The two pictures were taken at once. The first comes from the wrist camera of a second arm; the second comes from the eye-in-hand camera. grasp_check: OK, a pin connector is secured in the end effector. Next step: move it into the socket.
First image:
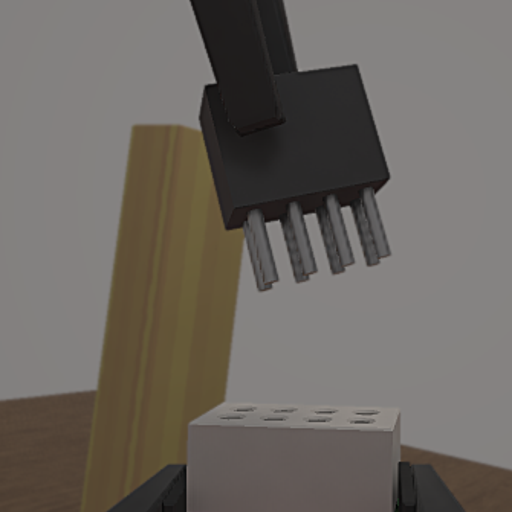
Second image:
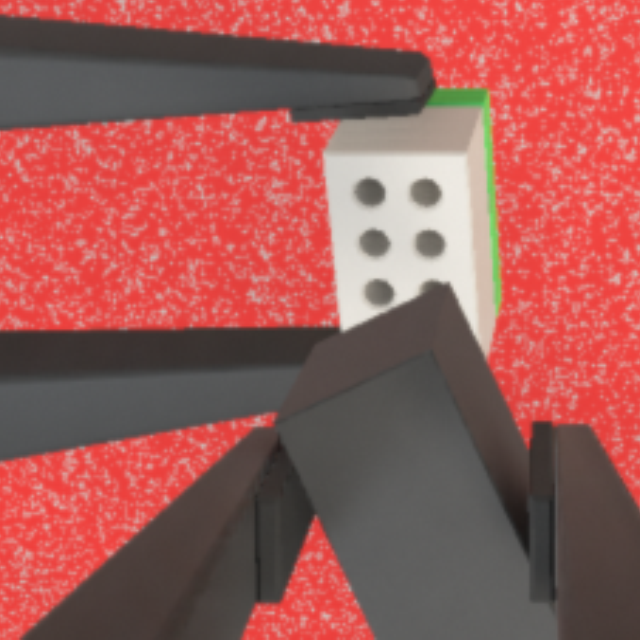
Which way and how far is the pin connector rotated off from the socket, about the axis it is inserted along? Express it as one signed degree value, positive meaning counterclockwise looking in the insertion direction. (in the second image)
+24°
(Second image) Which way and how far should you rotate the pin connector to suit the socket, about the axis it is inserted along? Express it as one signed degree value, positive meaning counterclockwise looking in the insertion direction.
-24°
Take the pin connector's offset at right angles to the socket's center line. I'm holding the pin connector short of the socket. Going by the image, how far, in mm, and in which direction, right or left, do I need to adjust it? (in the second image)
11 mm, left
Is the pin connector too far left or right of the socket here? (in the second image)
right
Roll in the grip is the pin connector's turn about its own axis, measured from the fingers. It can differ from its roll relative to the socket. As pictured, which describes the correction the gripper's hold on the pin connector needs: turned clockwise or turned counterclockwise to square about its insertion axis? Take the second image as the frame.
It needs to be turned clockwise.
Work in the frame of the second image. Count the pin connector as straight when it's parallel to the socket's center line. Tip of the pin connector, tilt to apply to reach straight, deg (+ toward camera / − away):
18°
